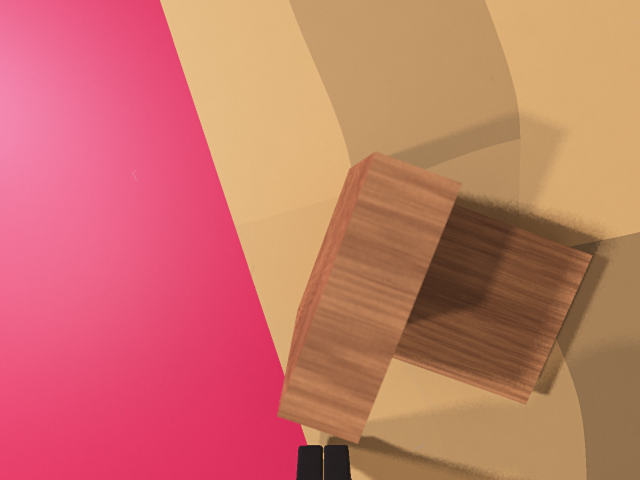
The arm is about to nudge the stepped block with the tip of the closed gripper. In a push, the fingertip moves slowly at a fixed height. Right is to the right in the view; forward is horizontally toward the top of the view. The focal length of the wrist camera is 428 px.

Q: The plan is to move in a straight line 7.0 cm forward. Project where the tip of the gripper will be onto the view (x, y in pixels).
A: [324, 261]

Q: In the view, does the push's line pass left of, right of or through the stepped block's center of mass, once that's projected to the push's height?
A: Left of it

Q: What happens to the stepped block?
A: It slides, and turns clockwise by about 25° (seen from above).

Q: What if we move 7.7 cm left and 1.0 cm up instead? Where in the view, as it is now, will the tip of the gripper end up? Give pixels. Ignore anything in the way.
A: [97, 471]
